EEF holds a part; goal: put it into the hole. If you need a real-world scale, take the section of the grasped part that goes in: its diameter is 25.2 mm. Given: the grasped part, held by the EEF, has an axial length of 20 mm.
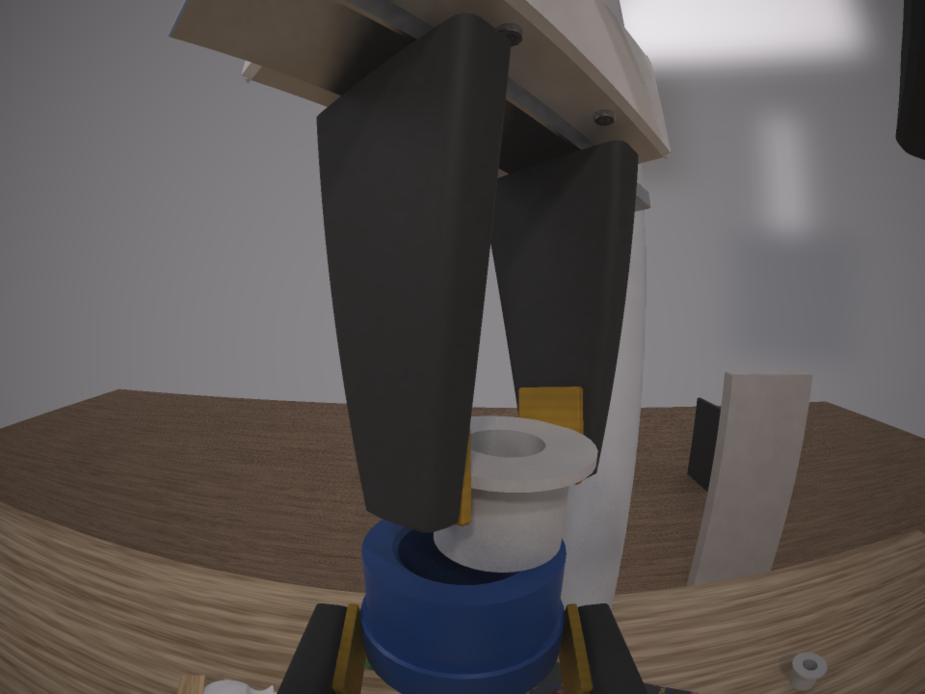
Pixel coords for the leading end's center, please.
[497, 536]
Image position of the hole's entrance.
[464, 544]
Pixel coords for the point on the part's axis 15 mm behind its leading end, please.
[503, 467]
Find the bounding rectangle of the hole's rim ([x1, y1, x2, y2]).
[397, 514, 530, 581]
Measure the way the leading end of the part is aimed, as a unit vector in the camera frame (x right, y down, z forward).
[-0.04, 0.99, 0.14]
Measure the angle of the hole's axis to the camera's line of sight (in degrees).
59°
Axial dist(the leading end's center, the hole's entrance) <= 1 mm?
yes
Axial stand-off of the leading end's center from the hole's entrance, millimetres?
1 mm
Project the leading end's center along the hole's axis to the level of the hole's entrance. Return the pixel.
[497, 538]
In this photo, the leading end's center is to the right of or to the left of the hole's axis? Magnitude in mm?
right, 6 mm
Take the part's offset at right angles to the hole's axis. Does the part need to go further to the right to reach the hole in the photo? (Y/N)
N
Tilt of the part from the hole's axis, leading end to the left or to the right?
left
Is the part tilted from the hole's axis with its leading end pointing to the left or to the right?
left
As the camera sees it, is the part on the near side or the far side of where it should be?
the far side
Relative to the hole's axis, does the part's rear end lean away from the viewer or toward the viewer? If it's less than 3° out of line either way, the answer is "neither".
neither
